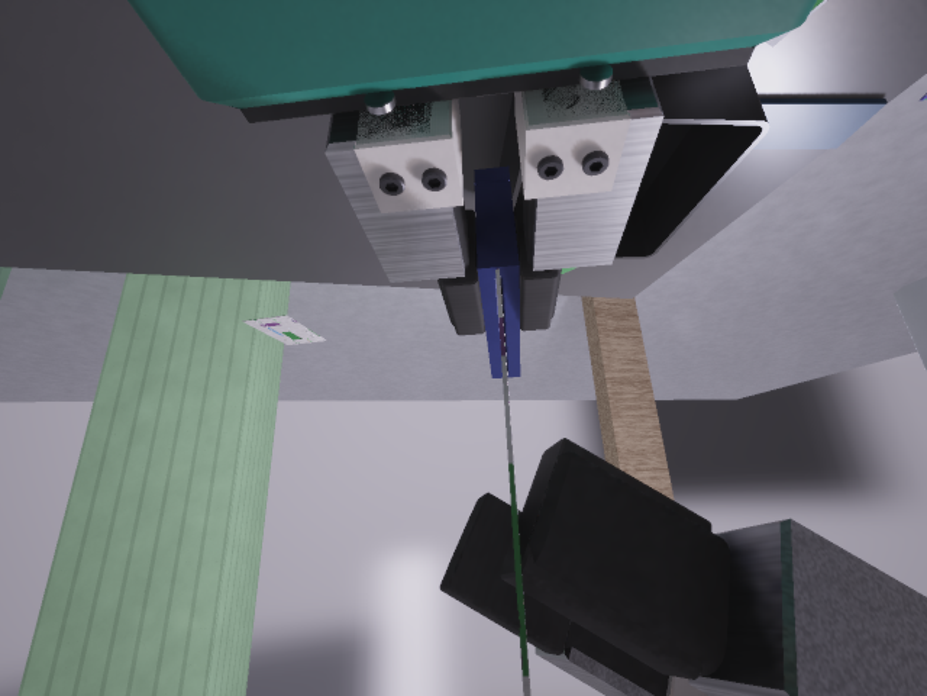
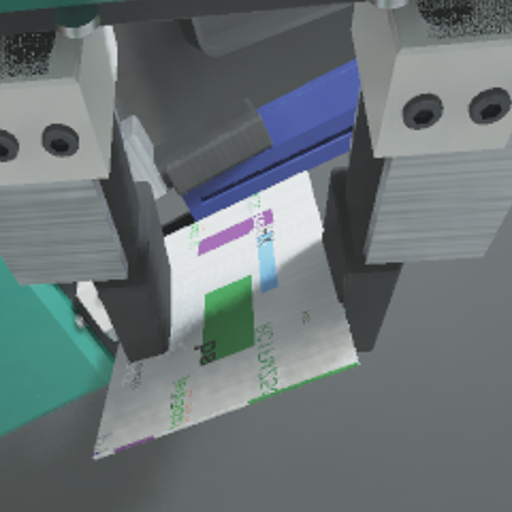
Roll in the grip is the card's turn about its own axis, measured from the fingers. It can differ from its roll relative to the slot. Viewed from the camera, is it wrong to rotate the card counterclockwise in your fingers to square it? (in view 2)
Yes

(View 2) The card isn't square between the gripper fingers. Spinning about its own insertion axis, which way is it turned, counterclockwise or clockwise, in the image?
counterclockwise

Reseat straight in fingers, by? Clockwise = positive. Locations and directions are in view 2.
+22.9°

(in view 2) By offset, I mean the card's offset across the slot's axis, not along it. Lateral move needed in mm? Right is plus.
19.1 mm

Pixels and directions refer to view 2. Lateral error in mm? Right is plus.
-19.1 mm

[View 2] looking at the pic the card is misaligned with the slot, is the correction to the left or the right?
to the right

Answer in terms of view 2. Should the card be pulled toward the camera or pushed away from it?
pulled
